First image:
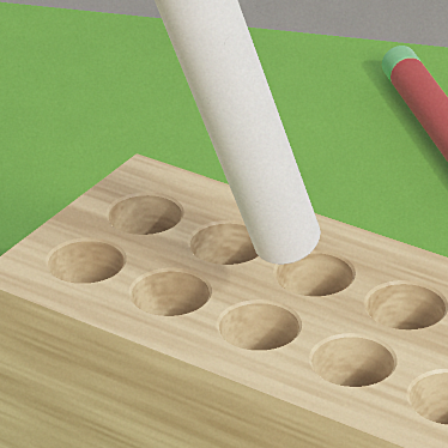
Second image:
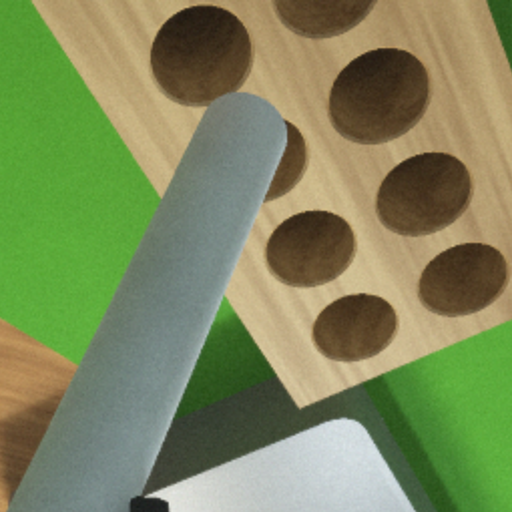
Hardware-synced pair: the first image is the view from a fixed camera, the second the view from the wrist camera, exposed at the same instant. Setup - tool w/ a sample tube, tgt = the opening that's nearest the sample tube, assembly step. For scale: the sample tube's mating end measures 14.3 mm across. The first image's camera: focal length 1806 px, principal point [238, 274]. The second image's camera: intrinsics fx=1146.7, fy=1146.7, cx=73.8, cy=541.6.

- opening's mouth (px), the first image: [259, 324]
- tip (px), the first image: [288, 241]
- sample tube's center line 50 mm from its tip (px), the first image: [222, 67]
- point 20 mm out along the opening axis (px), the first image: [258, 247]
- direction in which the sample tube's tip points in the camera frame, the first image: [0.27, 0.65, 0.71]
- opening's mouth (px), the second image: [200, 56]
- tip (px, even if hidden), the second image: [245, 129]
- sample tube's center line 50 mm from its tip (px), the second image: [151, 335]
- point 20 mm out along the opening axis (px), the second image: [208, 117]
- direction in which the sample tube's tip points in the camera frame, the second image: [0.34, -0.77, 0.54]
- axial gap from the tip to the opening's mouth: 20.8 mm
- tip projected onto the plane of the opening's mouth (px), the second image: [235, 66]
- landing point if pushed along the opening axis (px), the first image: [287, 321]
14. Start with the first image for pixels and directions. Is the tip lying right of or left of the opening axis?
right
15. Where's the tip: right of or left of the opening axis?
right
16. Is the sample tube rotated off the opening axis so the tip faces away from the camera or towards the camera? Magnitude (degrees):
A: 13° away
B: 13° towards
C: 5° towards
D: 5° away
A
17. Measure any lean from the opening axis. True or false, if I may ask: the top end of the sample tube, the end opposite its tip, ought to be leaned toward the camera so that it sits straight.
False
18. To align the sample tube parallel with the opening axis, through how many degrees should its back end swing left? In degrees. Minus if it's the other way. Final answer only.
-15
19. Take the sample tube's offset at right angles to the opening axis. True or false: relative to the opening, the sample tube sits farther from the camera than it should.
True
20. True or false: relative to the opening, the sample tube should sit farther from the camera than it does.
False
